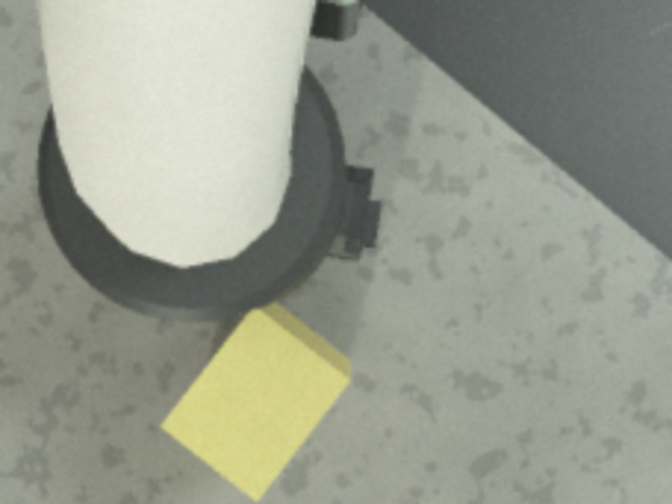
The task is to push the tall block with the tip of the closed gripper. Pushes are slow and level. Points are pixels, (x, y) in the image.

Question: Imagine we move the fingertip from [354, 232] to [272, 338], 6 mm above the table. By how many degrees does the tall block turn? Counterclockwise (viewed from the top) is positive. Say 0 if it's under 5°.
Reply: 29

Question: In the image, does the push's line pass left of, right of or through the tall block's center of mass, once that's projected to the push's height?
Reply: Left of it

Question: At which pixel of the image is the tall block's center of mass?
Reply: [266, 389]

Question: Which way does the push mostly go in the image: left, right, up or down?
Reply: down
